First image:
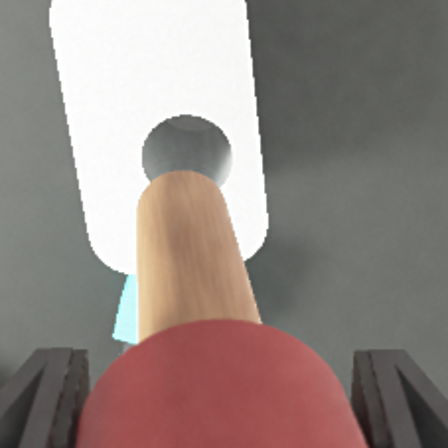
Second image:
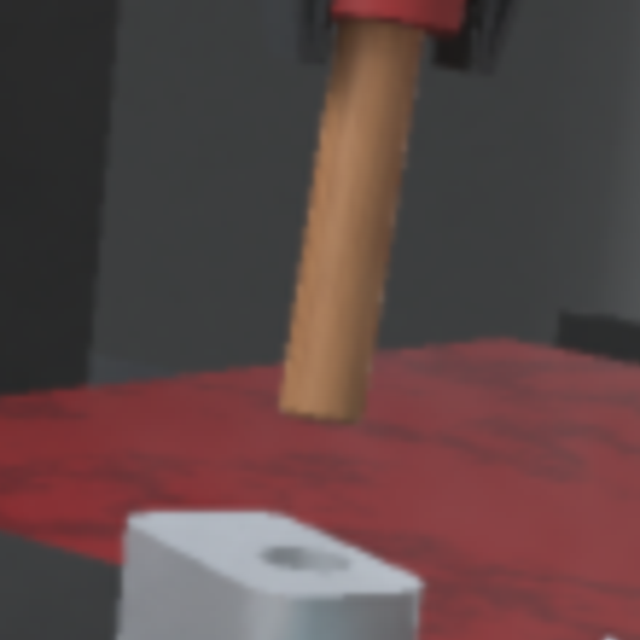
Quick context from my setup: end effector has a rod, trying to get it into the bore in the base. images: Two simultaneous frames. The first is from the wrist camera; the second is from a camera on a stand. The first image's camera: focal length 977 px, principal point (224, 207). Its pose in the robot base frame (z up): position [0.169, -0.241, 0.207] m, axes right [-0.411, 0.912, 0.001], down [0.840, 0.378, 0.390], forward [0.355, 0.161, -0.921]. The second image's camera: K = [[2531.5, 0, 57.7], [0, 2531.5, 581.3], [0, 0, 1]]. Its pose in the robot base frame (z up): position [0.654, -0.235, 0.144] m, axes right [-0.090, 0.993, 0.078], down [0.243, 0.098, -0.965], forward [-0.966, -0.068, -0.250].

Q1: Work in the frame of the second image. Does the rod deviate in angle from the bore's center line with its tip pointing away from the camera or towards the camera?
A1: towards
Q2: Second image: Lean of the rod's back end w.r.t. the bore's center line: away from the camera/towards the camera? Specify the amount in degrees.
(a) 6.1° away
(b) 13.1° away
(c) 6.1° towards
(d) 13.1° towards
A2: a
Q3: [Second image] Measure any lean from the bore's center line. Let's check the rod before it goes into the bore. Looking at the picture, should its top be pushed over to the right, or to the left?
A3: Left
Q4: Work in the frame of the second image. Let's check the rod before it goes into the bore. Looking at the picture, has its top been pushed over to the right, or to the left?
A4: Right
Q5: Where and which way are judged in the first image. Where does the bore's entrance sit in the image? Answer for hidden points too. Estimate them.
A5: (187, 158)
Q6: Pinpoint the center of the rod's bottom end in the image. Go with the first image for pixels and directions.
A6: (181, 212)
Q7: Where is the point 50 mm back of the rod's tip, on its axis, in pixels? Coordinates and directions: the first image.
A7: (203, 361)
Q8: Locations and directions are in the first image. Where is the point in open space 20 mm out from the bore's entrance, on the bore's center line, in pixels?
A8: (182, 201)
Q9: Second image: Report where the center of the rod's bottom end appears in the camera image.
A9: (320, 418)
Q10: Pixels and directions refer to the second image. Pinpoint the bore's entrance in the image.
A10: (305, 559)
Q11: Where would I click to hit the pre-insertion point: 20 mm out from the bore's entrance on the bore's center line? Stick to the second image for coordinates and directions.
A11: (317, 445)
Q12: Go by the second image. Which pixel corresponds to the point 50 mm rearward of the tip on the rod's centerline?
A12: (366, 122)
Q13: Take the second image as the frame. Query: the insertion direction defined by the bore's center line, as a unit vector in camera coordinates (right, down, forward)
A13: [-0.08, 0.97, 0.25]
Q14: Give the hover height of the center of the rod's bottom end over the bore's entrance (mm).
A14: 24.8 mm
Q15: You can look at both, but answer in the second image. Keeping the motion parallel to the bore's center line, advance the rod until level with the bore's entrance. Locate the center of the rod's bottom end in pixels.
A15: (305, 559)
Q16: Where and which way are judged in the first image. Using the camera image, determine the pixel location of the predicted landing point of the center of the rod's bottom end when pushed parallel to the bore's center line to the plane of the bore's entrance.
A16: (187, 158)
